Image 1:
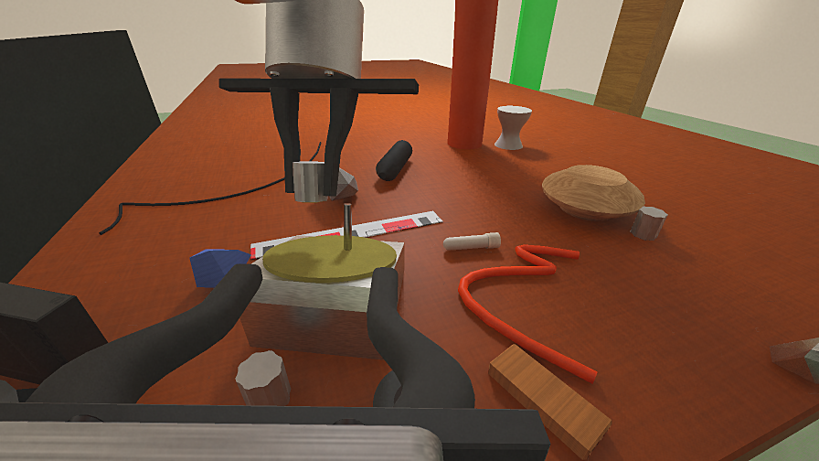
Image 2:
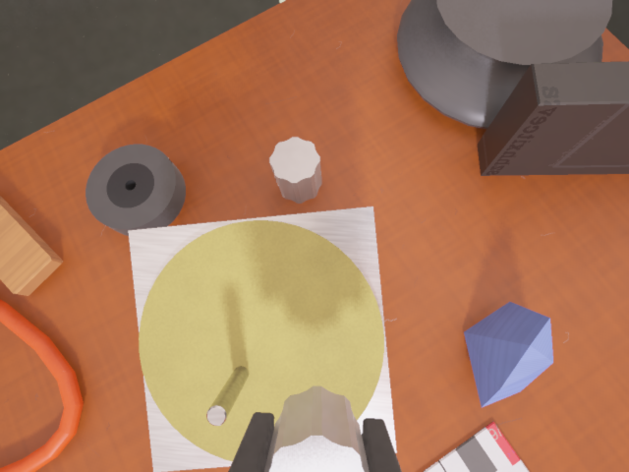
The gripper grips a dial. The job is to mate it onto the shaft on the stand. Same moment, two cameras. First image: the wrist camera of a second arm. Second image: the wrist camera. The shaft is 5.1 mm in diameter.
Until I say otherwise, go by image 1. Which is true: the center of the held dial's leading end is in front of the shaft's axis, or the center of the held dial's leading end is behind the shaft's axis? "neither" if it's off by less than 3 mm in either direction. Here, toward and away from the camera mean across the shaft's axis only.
Behind
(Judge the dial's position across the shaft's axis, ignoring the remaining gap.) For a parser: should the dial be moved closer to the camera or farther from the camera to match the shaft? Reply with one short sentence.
It should be moved closer to the camera.
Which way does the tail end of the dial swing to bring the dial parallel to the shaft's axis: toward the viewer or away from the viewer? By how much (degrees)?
0 degrees
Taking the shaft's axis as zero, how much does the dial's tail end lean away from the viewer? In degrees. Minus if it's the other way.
0
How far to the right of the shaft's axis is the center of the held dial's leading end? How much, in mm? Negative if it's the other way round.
-22.0
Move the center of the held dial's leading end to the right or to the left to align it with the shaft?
Right
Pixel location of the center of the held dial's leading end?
[311, 199]
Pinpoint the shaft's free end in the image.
[347, 204]
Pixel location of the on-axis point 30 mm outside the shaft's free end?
[347, 154]
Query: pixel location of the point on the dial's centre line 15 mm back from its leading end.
[310, 176]
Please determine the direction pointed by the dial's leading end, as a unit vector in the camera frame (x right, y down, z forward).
[-0.03, 0.97, 0.25]
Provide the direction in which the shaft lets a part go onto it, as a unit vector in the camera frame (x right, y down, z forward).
[-0.04, 0.97, 0.25]
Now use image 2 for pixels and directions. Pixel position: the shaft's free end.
[216, 416]
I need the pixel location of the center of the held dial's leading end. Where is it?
[317, 427]
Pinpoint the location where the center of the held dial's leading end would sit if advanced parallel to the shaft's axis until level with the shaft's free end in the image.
[317, 426]
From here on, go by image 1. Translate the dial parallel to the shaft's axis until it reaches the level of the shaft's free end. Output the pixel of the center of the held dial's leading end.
[311, 200]
